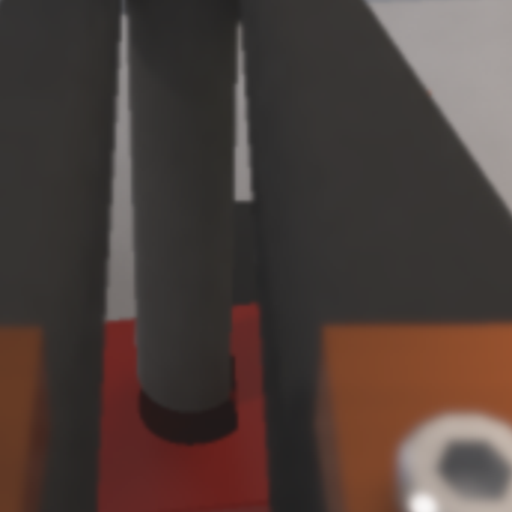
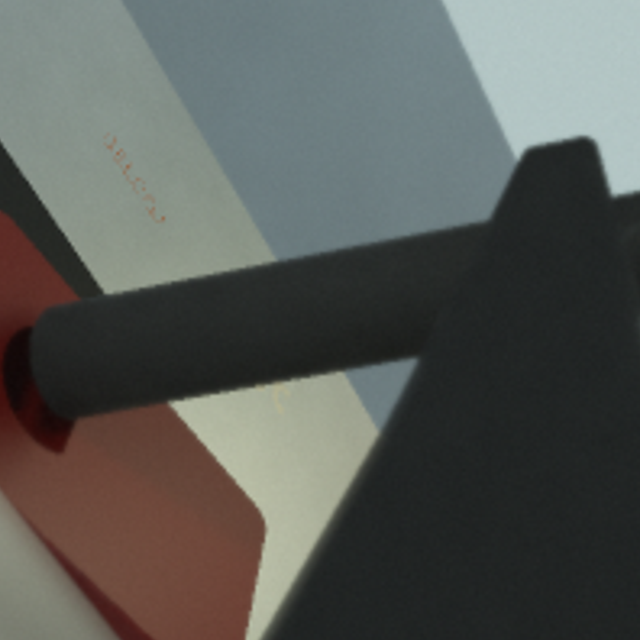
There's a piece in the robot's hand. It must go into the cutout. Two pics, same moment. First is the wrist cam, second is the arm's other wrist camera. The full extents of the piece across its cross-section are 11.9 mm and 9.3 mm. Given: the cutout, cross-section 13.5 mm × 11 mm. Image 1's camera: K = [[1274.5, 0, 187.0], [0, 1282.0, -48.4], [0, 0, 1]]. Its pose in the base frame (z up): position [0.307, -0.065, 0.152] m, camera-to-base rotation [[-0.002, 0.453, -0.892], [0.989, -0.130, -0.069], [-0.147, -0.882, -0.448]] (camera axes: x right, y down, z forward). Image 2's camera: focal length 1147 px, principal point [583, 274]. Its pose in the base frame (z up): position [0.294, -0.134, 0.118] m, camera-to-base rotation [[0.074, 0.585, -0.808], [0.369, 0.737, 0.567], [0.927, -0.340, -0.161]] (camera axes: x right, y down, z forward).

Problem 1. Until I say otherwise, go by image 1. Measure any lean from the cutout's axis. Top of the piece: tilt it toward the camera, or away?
Away

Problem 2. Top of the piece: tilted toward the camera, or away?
Toward

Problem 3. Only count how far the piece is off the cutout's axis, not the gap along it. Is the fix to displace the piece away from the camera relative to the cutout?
No

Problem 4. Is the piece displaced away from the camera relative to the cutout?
Yes

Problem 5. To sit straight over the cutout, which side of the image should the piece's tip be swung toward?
Right

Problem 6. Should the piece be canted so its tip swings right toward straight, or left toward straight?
Right

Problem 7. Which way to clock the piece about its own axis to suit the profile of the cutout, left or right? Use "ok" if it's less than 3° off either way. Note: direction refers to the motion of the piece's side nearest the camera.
Left

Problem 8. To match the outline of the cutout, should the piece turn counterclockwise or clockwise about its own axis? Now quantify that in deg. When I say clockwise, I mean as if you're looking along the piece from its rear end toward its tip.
Clockwise, 11°
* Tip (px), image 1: [190, 367]
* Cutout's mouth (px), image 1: [198, 395]
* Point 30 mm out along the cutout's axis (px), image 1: [155, 174]
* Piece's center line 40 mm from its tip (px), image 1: [190, 77]
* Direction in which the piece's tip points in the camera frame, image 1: [0.00, 0.85, 0.52]
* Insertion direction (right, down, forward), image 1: [0.15, 0.88, 0.45]
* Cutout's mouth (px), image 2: [51, 389]
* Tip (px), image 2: [67, 361]
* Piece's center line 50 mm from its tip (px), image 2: [545, 272]
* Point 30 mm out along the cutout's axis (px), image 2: [318, 288]
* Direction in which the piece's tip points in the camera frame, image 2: [-0.97, 0.18, 0.14]
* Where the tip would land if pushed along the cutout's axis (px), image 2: [55, 366]
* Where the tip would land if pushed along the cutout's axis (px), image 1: [192, 377]
